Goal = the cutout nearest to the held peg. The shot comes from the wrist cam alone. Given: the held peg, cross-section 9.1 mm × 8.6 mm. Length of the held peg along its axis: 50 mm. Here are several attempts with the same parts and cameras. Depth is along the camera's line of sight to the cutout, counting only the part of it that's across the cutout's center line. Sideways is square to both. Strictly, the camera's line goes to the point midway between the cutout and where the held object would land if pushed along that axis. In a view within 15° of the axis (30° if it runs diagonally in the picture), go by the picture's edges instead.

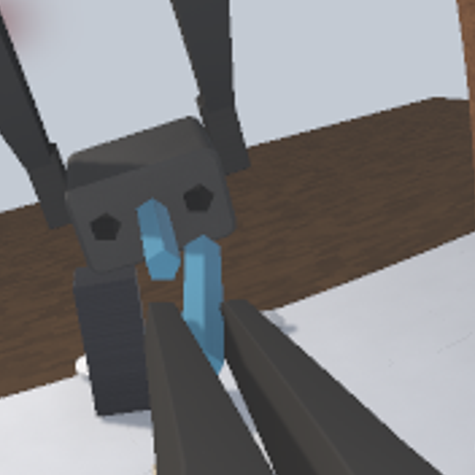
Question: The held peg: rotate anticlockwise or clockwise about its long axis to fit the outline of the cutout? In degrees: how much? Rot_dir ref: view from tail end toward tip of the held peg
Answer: 2 deg clockwise

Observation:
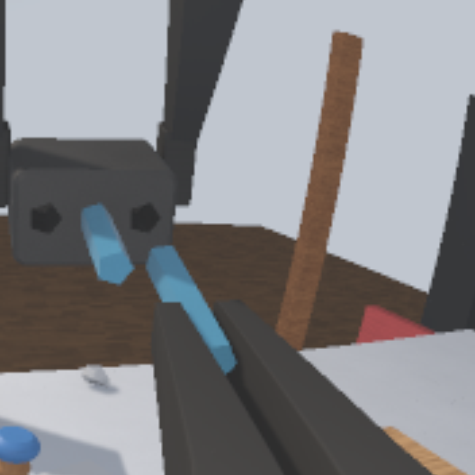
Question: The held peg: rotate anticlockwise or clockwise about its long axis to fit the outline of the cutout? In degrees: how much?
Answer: 9 deg anticlockwise

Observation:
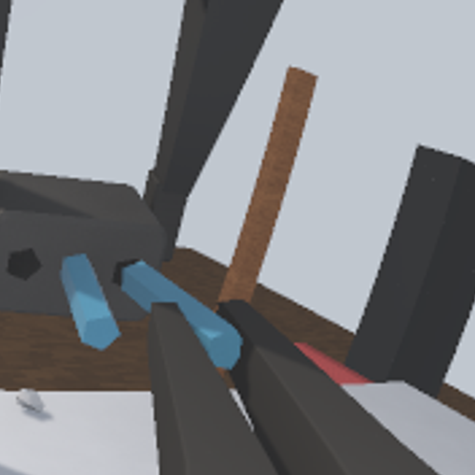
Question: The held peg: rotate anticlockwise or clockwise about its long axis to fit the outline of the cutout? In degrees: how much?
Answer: 7 deg clockwise

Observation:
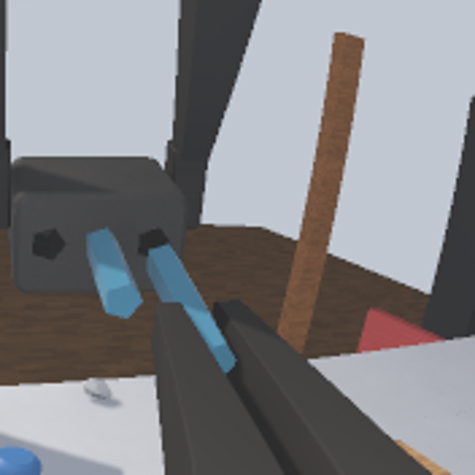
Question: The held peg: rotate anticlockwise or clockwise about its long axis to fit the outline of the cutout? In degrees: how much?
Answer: 0 deg
